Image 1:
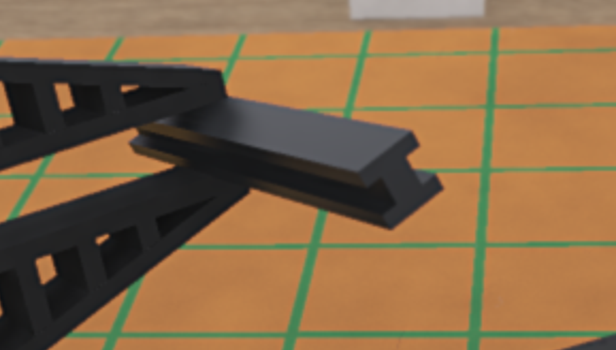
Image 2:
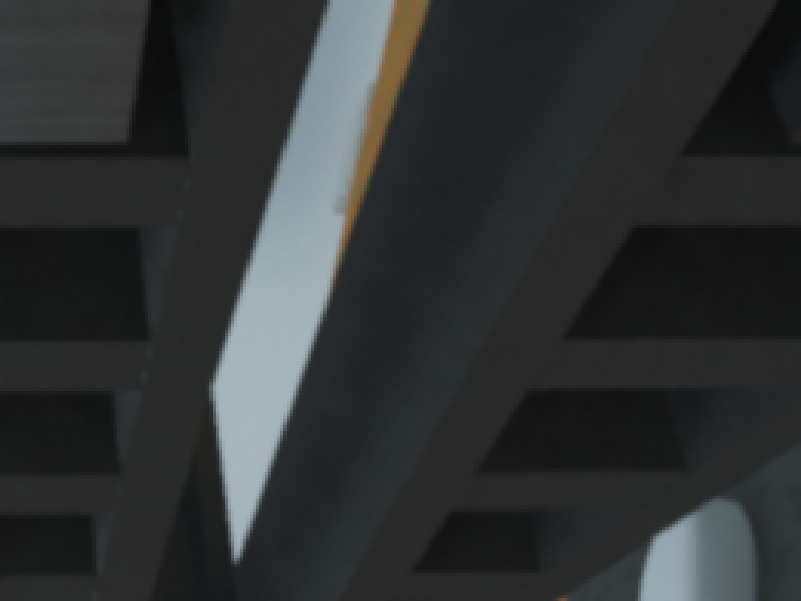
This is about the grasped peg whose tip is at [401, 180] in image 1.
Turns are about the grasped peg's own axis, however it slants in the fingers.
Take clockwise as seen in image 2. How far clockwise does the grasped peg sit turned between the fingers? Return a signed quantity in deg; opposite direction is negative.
18
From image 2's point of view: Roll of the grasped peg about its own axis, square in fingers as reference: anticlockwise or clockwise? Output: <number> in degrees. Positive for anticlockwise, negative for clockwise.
-18
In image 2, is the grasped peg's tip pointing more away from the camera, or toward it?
Away
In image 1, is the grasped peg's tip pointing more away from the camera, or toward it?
Toward
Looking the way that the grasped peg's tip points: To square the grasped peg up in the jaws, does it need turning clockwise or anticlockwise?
Anticlockwise
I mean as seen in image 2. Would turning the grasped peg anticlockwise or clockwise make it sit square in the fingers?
Anticlockwise
